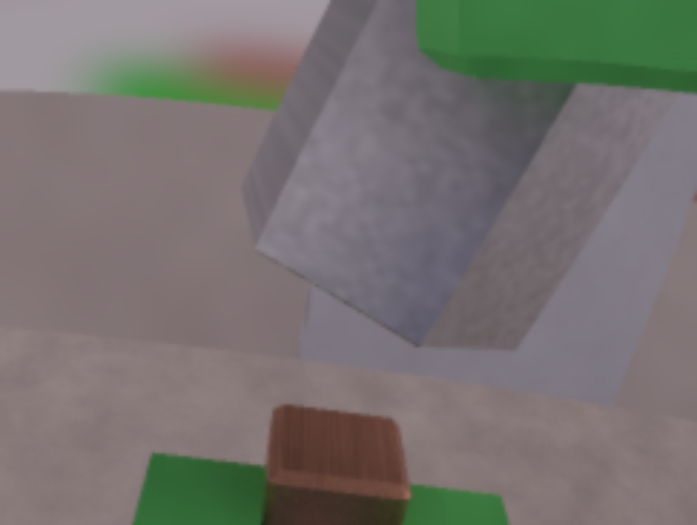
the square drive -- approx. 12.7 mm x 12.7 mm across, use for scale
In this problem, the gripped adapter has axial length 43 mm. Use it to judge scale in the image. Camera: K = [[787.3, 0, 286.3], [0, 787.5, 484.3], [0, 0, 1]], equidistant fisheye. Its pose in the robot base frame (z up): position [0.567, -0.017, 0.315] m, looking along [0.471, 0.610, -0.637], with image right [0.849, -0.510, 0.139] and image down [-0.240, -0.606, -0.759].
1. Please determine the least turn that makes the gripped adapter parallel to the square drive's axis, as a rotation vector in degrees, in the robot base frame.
[-9, -14, 1]
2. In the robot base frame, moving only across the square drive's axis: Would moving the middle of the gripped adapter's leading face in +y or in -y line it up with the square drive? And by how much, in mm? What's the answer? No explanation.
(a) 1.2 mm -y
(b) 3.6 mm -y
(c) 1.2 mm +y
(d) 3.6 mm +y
b
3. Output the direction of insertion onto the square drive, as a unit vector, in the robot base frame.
[-0.02, -0.04, -1.00]
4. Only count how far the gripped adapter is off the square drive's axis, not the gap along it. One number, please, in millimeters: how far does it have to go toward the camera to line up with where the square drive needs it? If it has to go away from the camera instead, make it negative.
+4.7 mm
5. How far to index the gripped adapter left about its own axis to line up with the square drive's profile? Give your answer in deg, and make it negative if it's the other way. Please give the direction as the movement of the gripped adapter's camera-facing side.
9
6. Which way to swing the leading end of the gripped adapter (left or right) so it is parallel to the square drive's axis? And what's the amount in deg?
Right, 17°
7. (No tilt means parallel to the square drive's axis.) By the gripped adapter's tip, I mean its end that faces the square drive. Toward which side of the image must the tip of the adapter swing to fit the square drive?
Right
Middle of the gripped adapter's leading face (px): (375, 267)
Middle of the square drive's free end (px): (340, 441)
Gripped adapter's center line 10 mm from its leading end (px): (429, 168)
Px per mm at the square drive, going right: 10.9
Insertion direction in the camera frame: [-0.13, 0.79, 0.60]
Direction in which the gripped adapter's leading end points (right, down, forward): [-0.41, 0.72, 0.55]
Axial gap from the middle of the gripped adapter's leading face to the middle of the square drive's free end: 15.5 mm
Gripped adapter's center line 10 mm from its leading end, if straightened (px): (396, 158)
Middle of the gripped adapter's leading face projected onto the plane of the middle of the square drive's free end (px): (345, 415)
